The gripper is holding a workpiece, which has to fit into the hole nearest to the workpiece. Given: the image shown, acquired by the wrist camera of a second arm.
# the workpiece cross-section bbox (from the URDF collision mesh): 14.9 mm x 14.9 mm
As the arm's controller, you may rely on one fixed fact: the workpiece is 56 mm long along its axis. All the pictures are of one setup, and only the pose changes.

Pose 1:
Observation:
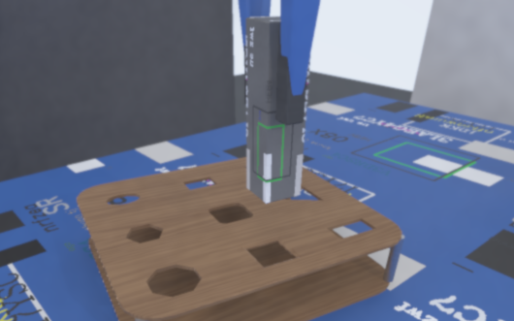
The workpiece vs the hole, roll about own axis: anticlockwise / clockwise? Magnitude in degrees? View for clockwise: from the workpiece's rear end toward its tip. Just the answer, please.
0°
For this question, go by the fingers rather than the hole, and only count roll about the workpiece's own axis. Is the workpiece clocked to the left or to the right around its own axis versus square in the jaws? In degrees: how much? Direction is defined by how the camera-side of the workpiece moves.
0°
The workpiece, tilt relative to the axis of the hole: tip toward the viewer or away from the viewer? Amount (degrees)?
0°
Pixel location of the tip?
[273, 192]

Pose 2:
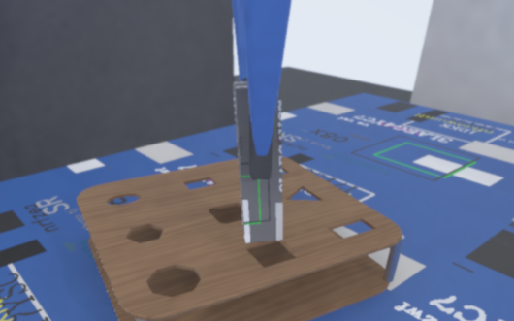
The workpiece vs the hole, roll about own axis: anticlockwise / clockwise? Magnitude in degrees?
22° clockwise
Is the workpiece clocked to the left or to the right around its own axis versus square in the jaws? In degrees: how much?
2° left
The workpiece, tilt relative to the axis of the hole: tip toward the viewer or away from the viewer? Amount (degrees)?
5° toward
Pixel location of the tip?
[262, 234]

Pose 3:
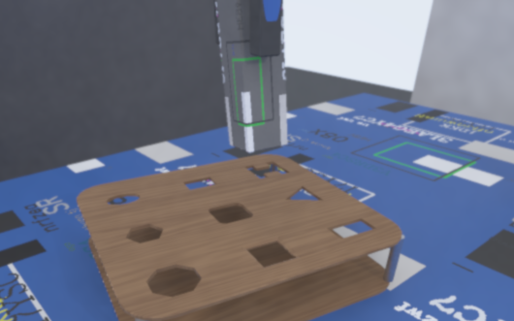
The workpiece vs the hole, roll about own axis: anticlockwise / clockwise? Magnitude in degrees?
0°
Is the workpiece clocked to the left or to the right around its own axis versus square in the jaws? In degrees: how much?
0°
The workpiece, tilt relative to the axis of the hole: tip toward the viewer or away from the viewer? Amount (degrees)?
6° toward
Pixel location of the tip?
[258, 145]

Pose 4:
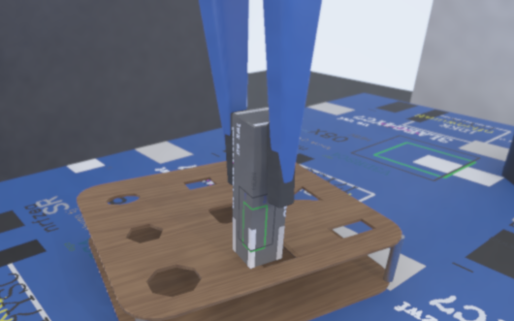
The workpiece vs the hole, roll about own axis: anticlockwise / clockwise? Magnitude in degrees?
2° anticlockwise
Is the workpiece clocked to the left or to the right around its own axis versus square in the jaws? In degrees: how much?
7° left
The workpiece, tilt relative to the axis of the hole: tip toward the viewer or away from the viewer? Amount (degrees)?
3° away
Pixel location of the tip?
[256, 254]

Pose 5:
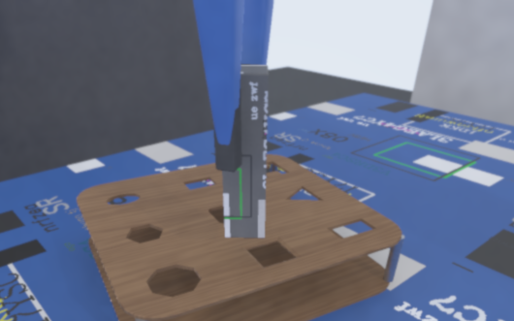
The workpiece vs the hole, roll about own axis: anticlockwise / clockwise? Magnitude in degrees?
29° clockwise
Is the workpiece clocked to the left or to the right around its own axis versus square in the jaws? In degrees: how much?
16° right
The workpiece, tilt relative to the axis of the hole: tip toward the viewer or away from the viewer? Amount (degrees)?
0°
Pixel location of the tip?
[245, 228]
